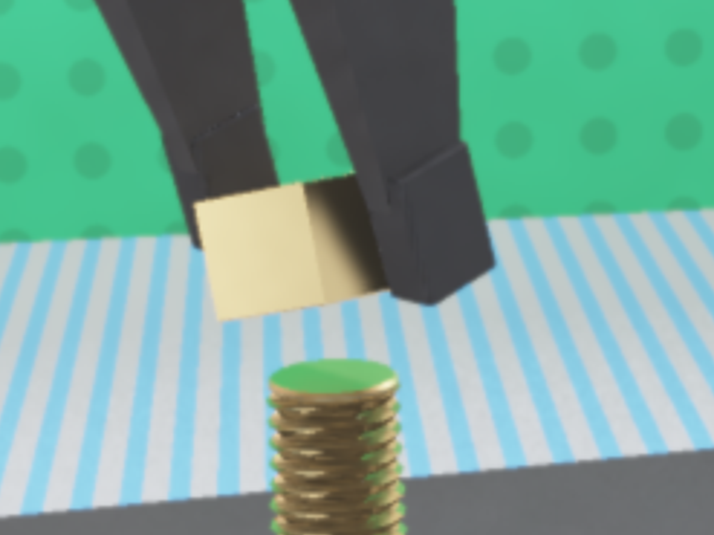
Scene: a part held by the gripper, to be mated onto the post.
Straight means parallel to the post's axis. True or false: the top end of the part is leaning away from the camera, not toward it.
True
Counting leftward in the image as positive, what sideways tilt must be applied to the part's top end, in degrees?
-8.5°
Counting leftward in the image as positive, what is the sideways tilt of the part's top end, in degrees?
8.5°
